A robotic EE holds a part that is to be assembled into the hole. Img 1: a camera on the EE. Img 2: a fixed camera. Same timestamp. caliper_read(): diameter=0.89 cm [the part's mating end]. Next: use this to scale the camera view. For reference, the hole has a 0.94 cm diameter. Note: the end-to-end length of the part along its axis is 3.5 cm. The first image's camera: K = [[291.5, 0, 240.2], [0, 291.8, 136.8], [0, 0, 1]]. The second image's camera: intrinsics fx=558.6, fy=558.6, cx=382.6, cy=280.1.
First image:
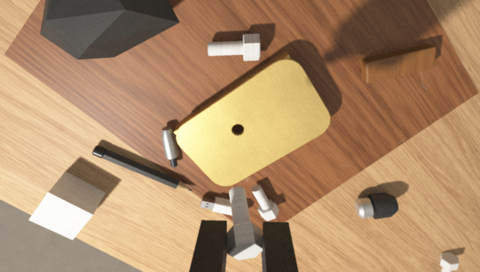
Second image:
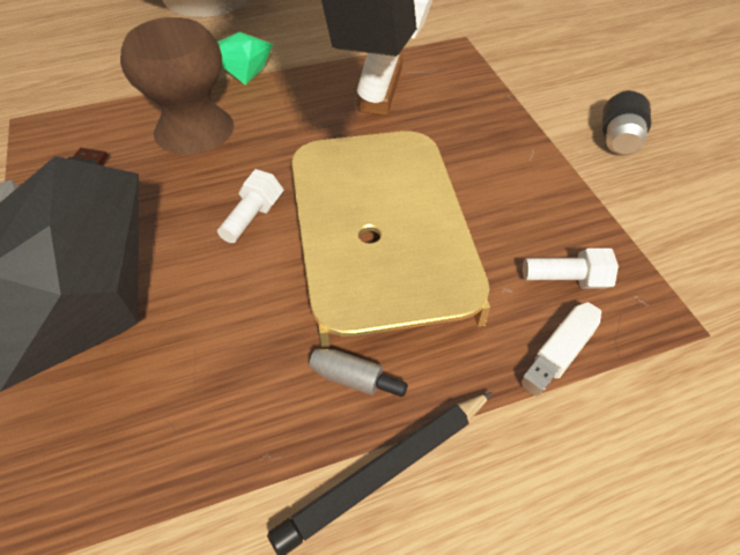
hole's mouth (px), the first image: (238, 129)
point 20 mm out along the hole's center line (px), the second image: (369, 199)
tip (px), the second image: (371, 92)
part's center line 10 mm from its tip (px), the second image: (379, 64)
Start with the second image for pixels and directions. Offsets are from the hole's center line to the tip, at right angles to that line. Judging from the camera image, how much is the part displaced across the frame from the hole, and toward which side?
0.8 mm toward the right
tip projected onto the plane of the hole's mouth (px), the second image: (371, 239)
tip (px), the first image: (237, 191)
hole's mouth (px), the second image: (369, 234)
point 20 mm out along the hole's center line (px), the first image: (238, 143)
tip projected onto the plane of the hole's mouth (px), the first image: (235, 132)
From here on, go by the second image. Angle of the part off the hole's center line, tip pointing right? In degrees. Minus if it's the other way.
-15.2
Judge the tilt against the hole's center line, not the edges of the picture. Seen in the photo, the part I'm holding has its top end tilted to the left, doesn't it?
No
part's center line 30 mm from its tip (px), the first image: (244, 242)
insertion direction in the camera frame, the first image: [-0.03, -0.49, 0.87]
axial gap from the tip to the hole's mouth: 68.9 mm
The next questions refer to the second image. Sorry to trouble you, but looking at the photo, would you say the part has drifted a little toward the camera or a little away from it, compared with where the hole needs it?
toward
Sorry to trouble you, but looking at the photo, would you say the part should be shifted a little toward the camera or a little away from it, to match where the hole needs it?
away
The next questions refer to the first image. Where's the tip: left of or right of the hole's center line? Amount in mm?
left, 2.4 mm
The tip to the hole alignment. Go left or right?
right
